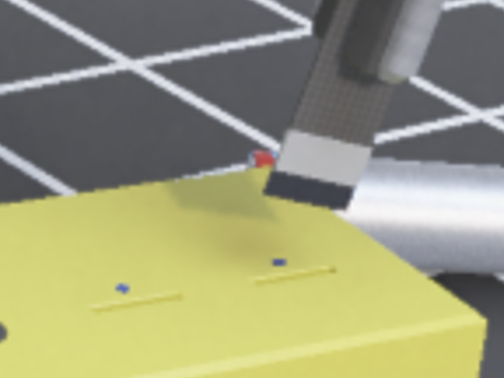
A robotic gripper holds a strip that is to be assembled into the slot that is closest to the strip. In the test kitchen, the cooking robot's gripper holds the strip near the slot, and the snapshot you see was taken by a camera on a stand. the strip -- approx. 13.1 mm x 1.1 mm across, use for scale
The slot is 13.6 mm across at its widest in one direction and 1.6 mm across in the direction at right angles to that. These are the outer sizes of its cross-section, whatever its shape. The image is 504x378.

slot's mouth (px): [294, 275]
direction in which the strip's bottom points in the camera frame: [-0.36, 0.89, 0.27]
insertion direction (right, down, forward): [-0.15, 0.91, 0.38]
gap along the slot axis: 12 mm
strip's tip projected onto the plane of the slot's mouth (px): [293, 281]
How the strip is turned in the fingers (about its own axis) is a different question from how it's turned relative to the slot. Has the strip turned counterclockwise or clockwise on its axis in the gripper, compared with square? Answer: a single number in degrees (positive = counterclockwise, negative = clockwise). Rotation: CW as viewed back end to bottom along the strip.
-13
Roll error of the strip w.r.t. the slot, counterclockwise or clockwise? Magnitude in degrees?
clockwise, 13°
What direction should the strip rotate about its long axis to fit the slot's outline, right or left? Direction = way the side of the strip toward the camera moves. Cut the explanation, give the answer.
right
